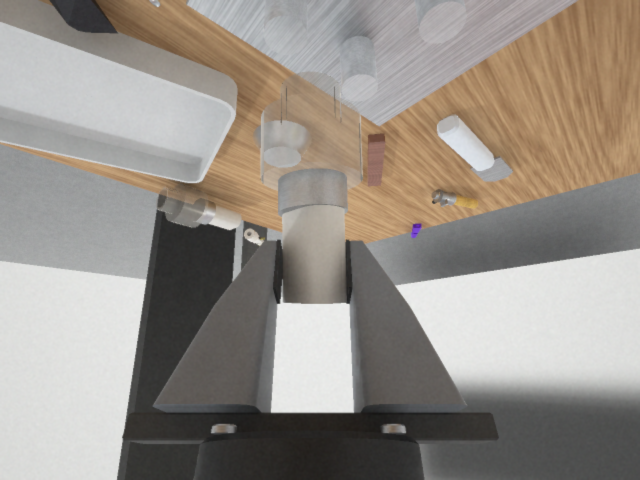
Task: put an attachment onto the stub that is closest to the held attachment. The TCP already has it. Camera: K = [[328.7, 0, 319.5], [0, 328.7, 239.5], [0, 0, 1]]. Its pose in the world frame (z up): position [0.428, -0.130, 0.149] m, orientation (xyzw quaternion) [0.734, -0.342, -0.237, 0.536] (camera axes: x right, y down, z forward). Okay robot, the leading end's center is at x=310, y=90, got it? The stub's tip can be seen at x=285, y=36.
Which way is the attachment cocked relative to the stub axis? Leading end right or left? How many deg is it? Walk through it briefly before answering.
Leading end at x=310, y=90
50 mm back along its center line: x=312, y=220
If it were straight, that would be at x=312, y=212
The difference has a component of 1.7 px right
At about 2.91 px/mm, that's 1.7 / 2.91 = 0.6 mm
Its tail end leans asin(0.6 / 50) = 1° that way, so its leading end points left
=> left, 1 deg
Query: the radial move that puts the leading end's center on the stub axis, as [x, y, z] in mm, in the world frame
[-3.7, 9.2, 0.0]
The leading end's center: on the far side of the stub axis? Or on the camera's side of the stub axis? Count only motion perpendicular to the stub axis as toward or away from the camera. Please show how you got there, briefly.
Leading end at x=310, y=90, stub at x=285, y=36
Gap along the axis ≈ 23.2 mm
Pushed straight on, it lands at x=310, y=43
Its miss has a component of 5.8 px away from the camera
Scale that way ≈ 2.25 px/mm
Offset = 5.8 / 2.25 = 2.6 mm
=> far side
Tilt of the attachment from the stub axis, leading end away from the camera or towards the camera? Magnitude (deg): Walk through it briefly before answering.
If it were straight, the attachment would be seen about 47° from end-on
It's seen about 58° from end-on
Its tail end leans 58 - 47 = 11° away from the camera, so its leading end points towards the camera
=> towards, 11 deg
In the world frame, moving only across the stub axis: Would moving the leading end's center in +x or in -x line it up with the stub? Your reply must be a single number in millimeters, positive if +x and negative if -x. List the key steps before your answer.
Move right ≈ -9.6 mm, along [0.60, -0.80, 0.00]
Move away from the camera ≈ -2.6 mm, along [-0.80, -0.60, 0.00]
x: -9.6 × 0.6 + -2.6 × -0.8 = -3.7 mm
=> -3.7
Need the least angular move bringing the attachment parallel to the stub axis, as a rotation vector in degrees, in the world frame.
[-7, 8, 0]
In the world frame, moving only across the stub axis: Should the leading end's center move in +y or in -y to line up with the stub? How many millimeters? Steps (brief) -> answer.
Move right ≈ -9.6 mm, along [0.60, -0.80, 0.00]
Move away from the camera ≈ -2.6 mm, along [-0.80, -0.60, 0.00]
y: -9.6 × -0.8 + -2.6 × -0.6 = 9.2 mm
=> +y, 9.2 mm
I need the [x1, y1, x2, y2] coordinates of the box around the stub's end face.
[263, 15, 307, 54]
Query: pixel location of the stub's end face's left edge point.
x=263, y=35
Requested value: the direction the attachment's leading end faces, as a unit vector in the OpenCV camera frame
[-0.02, -0.99, 0.14]
